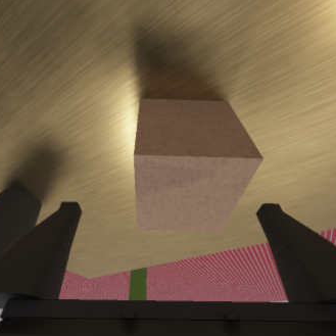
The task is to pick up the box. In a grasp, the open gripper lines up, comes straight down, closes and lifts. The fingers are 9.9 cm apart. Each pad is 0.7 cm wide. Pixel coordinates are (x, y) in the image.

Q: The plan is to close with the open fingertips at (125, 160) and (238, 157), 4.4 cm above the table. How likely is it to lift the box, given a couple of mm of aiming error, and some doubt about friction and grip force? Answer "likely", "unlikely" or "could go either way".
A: likely
